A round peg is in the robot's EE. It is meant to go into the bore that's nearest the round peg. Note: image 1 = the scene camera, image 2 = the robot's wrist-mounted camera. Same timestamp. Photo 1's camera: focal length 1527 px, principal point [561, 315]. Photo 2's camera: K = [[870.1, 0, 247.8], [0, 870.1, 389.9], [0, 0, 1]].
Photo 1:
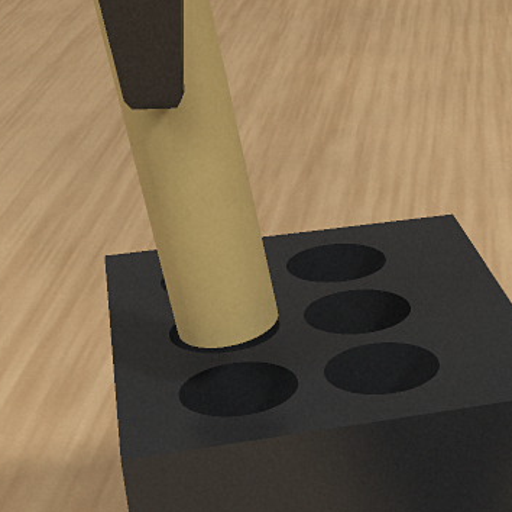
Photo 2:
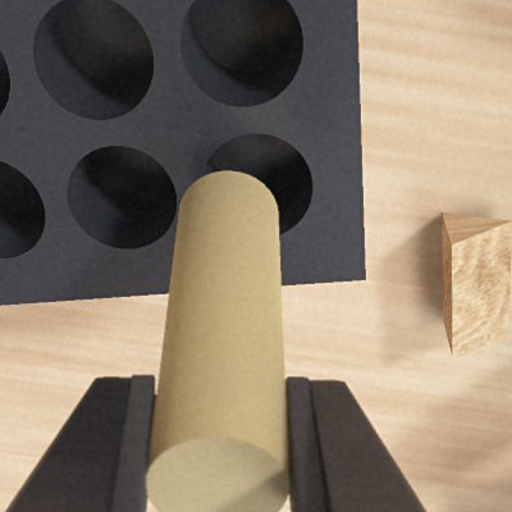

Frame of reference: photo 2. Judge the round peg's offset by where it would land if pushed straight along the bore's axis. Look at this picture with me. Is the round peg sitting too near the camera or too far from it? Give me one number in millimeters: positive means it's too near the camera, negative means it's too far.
-1.0 mm

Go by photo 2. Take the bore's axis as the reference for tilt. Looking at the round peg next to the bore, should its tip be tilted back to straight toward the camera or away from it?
Its tip should be tilted back away from the camera.

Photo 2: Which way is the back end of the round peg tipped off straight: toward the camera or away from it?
The back end is tipped away from the camera.

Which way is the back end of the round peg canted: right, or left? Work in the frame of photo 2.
It's canted right.

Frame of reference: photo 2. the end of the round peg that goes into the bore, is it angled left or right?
left

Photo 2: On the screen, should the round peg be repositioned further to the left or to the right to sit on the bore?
It should be repositioned further to the right.

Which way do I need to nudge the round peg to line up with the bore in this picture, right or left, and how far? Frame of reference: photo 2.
Right, 3.3 mm

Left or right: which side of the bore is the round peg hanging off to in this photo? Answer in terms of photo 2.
left
